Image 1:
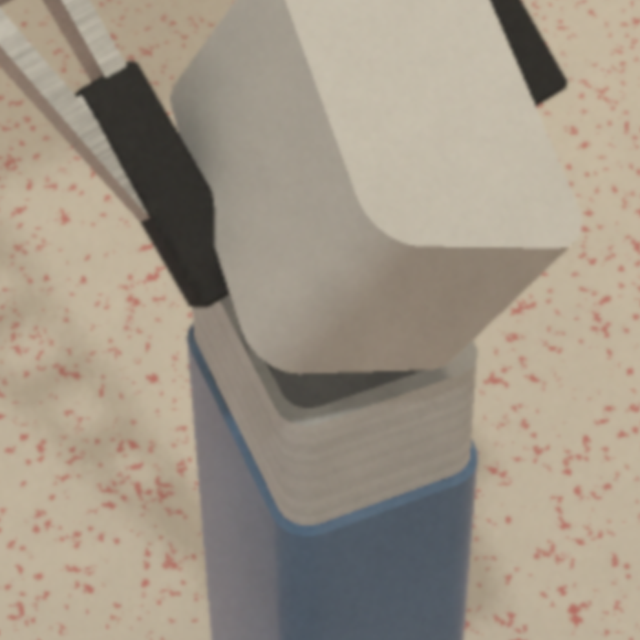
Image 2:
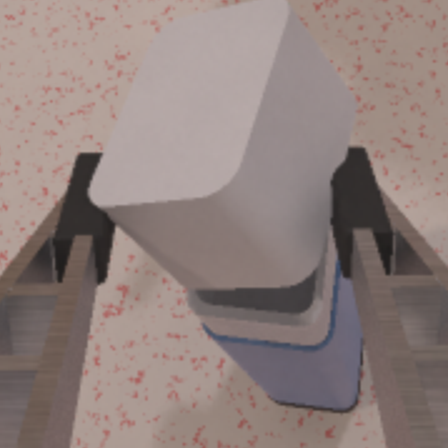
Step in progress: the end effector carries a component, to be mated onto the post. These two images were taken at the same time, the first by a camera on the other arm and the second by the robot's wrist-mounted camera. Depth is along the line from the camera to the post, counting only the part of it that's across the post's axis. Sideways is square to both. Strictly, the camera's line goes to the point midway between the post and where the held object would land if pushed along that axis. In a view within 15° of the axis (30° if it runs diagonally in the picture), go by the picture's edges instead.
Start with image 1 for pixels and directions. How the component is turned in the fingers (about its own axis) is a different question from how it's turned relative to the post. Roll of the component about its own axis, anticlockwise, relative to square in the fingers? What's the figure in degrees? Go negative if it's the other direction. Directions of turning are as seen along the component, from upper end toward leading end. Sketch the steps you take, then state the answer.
Across its leading end, its midline runs from [263, 79] to [365, 373]
Square in the fingers, that would run from [217, 84] to [411, 362]
So it's rolled about 20° clockwise
Answer: -20
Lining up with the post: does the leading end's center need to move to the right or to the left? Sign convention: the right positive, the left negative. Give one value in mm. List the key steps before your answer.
Leading end at [312, 219], post at [327, 289]
Gap along the axis ≈ 13.3 mm
Pushed straight on, it lands at [313, 309]
Its miss has a component of 14.4 px to the left
Scale that way ≈ 9.7 px/mm
Offset = 14.4 / 9.7 = 1.5 mm
Answer: 1.5
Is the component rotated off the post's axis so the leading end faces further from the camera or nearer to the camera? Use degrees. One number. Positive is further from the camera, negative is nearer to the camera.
5
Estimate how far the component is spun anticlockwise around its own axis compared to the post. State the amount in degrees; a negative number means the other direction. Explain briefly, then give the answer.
Across its leading end, its midline runs from [263, 79] to [365, 373]
Matched to the post, that would run from [258, 79] to [371, 372]
So it's rolled about 2° clockwise
Answer: -2
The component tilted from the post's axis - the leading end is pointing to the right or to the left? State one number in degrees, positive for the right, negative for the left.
-29
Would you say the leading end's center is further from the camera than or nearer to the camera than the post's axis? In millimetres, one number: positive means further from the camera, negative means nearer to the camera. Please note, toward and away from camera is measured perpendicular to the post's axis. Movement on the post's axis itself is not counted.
-2.7
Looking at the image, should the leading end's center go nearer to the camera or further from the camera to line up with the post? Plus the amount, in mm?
2.7 mm further
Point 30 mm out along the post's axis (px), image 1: [326, 74]
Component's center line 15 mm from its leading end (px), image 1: [389, 131]
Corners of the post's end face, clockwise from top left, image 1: [177, 219], [362, 163], [488, 364], [288, 434]
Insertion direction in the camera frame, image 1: [0.00, 0.73, 0.68]
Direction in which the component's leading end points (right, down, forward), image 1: [-0.49, 0.59, 0.65]
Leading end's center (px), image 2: [268, 187]
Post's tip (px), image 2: [262, 224]
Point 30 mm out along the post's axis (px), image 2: [232, 159]
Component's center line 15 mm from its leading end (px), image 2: [216, 127]
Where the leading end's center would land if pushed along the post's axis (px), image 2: [279, 214]
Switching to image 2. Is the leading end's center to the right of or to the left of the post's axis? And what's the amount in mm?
3.1 mm right
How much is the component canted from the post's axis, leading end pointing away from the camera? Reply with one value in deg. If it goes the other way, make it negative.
-26
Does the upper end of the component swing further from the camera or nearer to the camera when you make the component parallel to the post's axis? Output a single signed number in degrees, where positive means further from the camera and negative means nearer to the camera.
-26
